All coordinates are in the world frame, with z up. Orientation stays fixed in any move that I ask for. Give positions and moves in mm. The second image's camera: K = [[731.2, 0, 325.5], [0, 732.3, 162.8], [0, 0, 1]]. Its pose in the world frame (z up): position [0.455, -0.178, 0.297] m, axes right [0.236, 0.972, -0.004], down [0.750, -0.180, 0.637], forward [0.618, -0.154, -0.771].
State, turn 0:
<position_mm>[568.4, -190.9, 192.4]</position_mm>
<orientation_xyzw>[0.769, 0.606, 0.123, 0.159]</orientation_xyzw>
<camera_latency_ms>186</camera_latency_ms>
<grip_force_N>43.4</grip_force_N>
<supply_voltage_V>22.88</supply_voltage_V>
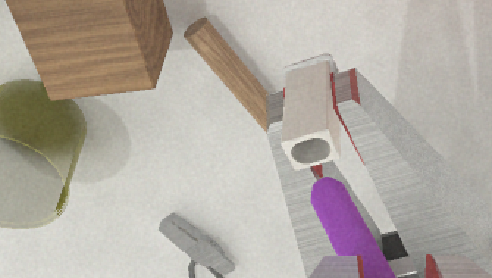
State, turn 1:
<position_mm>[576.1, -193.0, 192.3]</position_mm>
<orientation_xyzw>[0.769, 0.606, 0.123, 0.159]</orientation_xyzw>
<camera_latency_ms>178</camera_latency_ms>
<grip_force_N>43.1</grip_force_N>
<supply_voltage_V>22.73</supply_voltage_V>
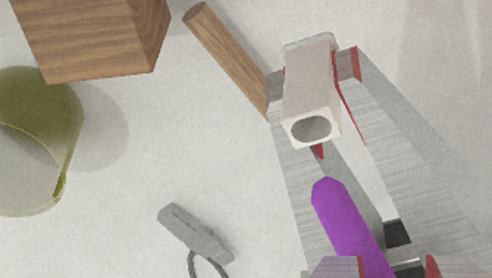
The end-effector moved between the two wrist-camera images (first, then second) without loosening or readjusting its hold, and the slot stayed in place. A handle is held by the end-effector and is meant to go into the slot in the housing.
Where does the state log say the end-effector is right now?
[576.1, -193.0, 192.3]
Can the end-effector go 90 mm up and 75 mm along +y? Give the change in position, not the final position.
[0.0, 75.0, 90.0]
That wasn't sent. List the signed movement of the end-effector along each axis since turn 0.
[7.7, -2.1, -0.1]
